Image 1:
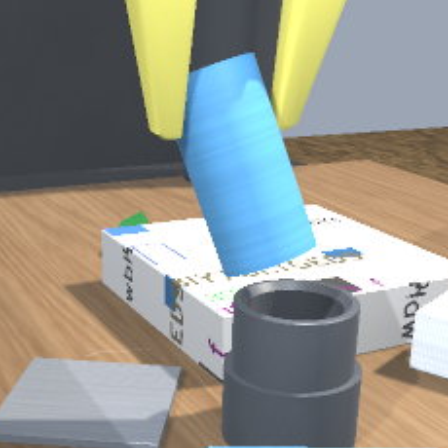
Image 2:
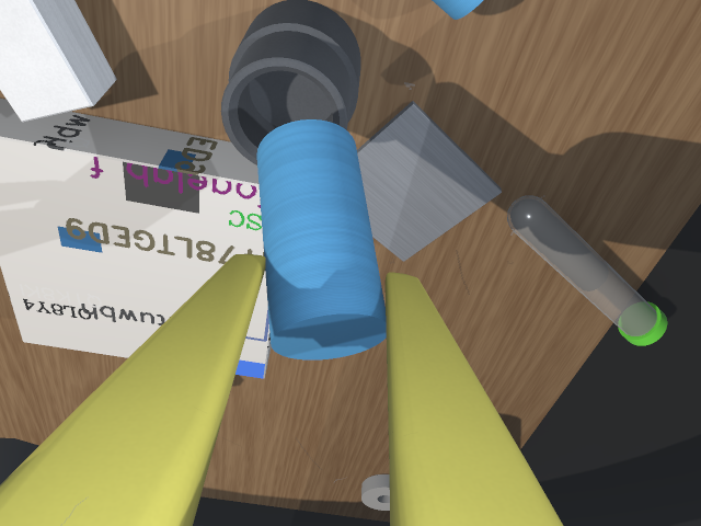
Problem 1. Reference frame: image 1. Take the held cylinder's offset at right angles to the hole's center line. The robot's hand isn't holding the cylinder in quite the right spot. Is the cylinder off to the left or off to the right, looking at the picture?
It's off to the left.

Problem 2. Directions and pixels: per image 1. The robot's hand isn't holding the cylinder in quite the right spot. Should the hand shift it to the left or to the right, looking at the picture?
It should shift it to the right.

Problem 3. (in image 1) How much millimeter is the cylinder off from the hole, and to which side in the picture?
7.3 mm to the left

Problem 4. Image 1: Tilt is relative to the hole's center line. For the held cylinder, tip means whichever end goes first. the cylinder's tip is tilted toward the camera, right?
yes

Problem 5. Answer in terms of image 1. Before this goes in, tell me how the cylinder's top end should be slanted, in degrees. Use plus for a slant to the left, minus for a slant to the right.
-22°

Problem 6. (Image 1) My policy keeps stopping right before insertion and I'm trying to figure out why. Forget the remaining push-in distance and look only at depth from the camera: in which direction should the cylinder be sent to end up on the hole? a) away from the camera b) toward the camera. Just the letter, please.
a
